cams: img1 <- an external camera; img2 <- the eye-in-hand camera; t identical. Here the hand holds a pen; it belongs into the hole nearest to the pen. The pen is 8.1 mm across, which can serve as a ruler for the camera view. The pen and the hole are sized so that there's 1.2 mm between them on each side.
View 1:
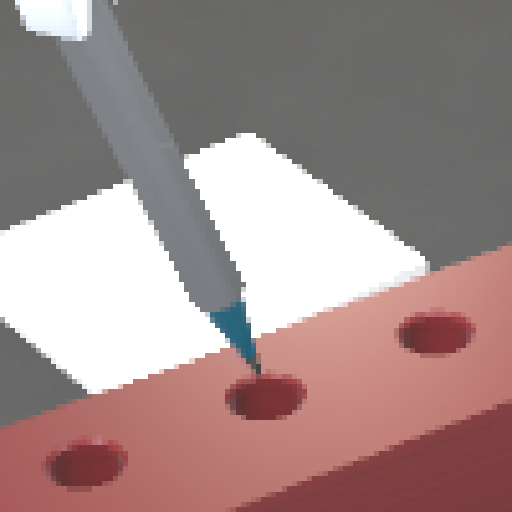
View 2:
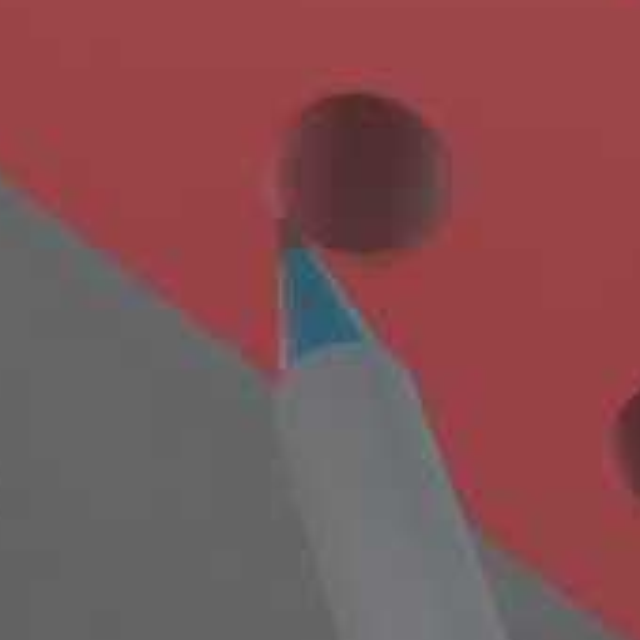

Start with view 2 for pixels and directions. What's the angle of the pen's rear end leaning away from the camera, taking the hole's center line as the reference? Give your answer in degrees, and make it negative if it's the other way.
+9
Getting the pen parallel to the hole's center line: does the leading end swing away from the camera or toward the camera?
Away
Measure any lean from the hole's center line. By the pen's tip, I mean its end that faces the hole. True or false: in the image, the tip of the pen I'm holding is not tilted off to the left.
False
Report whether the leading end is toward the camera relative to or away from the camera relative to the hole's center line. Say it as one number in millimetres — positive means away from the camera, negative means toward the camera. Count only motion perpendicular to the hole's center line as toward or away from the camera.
+3.3
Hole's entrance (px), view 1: (265, 396)
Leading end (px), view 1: (259, 373)
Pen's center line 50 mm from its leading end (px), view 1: (135, 128)
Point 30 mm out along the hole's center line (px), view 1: (248, 226)
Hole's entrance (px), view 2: (357, 180)
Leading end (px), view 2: (284, 223)
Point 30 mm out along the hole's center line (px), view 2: (343, 414)
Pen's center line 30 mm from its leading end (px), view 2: (391, 544)
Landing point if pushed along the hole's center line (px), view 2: (284, 221)
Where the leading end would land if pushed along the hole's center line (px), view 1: (259, 375)
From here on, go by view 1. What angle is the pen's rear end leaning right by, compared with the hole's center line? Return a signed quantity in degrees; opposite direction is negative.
-15
